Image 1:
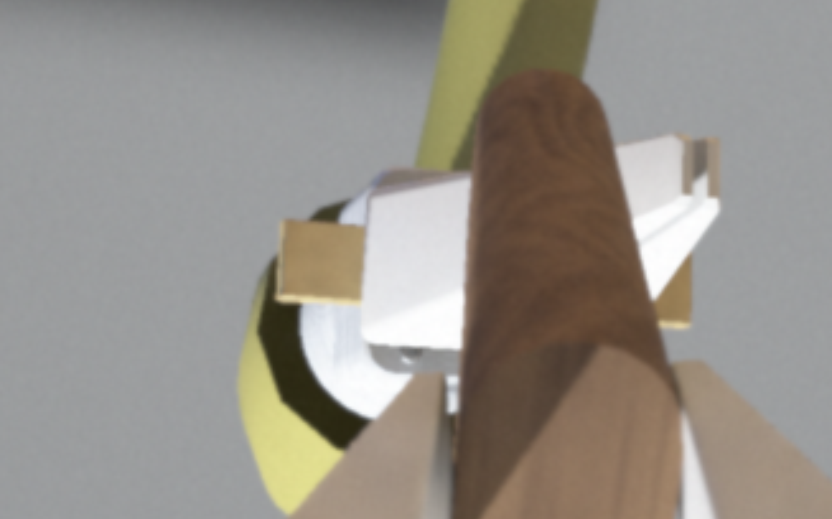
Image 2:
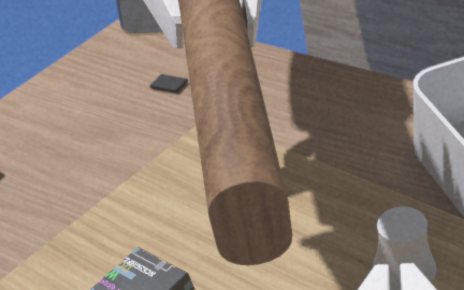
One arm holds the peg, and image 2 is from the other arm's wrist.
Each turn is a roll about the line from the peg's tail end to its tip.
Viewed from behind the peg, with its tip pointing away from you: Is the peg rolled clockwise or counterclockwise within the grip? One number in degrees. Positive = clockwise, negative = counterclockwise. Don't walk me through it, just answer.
9

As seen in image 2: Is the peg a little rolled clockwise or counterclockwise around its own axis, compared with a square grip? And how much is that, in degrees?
Counterclockwise, 9 degrees

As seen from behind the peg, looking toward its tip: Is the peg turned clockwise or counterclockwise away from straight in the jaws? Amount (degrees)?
Clockwise, 9 degrees

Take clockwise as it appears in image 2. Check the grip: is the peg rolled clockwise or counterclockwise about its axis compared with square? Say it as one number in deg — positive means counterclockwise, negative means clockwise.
9
